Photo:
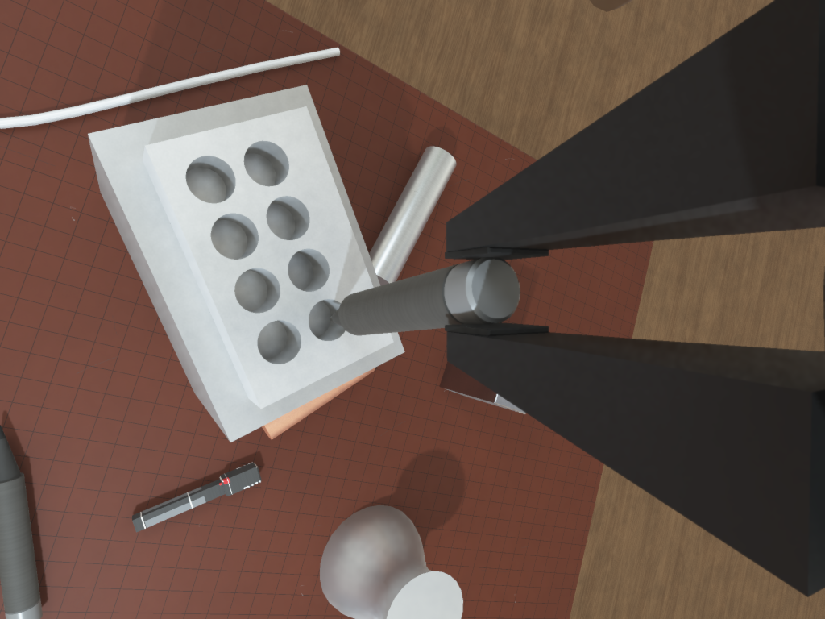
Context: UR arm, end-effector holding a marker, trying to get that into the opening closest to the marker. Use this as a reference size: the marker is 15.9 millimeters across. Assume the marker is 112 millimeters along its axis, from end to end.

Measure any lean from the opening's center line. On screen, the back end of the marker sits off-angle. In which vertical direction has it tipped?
Up

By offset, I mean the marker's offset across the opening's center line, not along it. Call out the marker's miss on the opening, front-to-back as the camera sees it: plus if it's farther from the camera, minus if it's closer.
+1.0 mm

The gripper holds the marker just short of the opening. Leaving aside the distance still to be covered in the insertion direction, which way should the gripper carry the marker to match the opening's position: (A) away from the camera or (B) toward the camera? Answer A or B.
B
